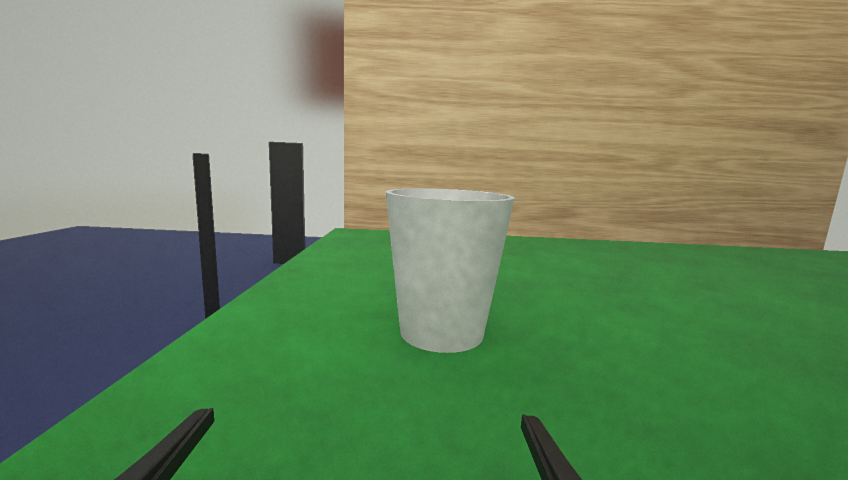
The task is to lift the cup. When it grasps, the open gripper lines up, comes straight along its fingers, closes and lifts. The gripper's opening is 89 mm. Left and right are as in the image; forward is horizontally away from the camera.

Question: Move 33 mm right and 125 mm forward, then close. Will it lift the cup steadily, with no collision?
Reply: No
